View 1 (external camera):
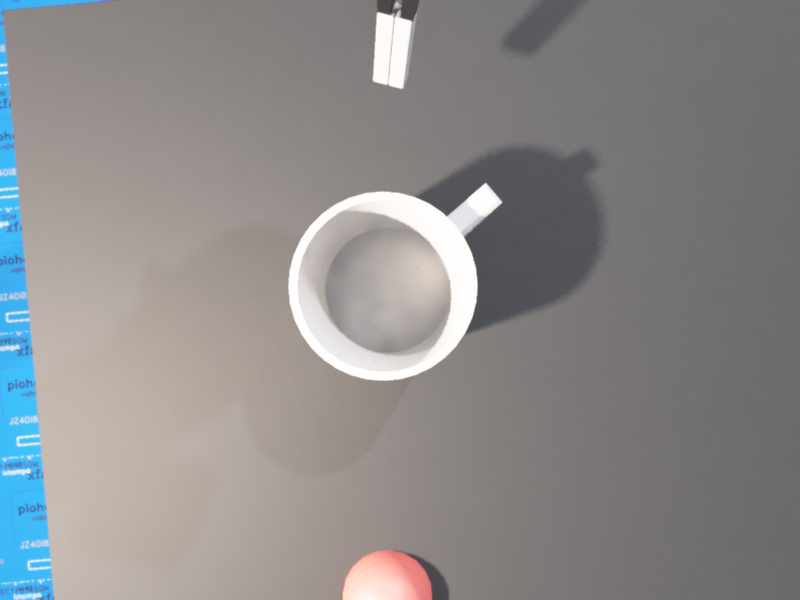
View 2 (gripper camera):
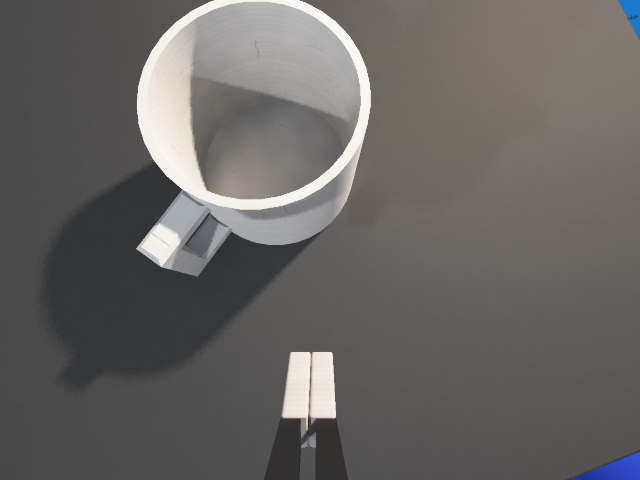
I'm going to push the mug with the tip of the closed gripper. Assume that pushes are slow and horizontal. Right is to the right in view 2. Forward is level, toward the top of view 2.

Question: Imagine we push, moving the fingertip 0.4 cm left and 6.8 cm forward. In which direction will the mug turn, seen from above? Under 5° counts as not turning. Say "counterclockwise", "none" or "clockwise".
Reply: counterclockwise

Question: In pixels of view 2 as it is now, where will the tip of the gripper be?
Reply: (299, 171)

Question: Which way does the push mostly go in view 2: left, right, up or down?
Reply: up

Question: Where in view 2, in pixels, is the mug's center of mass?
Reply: (262, 156)

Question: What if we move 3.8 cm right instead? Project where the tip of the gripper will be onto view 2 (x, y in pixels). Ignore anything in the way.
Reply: (423, 364)

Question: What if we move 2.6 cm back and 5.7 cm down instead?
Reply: (313, 404)

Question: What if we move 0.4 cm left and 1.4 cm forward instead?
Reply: (299, 323)

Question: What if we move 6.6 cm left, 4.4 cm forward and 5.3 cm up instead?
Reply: (13, 196)

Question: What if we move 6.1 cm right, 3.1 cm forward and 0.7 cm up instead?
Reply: (492, 271)

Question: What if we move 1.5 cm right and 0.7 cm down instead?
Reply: (352, 362)
